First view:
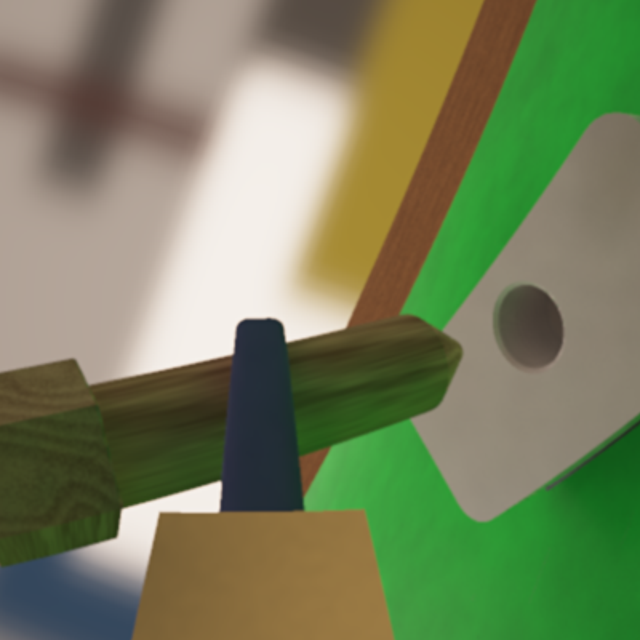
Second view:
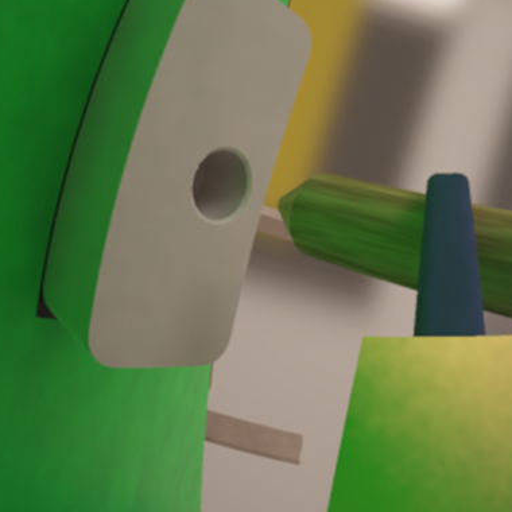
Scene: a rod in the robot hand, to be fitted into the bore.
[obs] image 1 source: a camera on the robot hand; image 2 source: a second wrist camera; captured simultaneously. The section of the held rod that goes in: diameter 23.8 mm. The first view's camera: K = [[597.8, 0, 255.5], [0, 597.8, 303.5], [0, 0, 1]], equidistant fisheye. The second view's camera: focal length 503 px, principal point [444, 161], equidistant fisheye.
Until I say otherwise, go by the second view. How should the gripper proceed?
It's lined up and straight, so guide it straight in.
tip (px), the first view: [455, 350]
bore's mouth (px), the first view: [527, 327]
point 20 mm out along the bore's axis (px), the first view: [481, 342]
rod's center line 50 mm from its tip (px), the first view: [282, 401]
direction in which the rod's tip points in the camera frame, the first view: [0.89, -0.17, 0.43]
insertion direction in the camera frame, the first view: [0.89, -0.17, 0.43]
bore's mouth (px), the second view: [223, 186]
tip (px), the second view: [283, 204]
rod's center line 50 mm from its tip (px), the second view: [430, 244]
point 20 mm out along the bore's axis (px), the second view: [262, 197]
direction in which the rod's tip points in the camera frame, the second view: [-0.88, -0.15, 0.44]
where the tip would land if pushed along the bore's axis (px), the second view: [222, 186]
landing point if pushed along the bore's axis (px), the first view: [527, 327]
